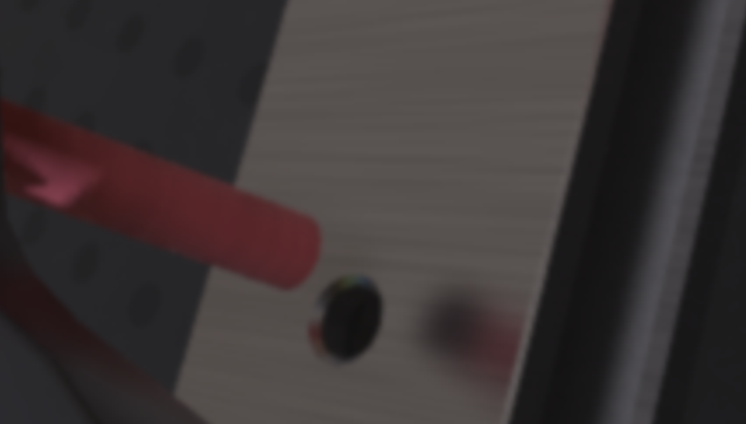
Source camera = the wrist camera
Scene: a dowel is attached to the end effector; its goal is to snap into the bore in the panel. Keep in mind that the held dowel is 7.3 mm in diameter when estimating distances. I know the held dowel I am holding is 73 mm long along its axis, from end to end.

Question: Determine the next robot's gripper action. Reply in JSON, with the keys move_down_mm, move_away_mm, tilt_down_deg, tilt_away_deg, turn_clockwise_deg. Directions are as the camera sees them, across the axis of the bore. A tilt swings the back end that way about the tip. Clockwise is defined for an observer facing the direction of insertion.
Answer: {"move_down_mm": 3.8, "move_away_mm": 1.9, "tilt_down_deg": -4, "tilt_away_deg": -4, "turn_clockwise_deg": 0}
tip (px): [293, 251]
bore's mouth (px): [345, 319]
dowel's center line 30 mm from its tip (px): [15, 150]
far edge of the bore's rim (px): [319, 307]
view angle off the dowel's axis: 53°
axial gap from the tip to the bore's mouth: 10.9 mm
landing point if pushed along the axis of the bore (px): [375, 289]
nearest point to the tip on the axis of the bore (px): [263, 283]
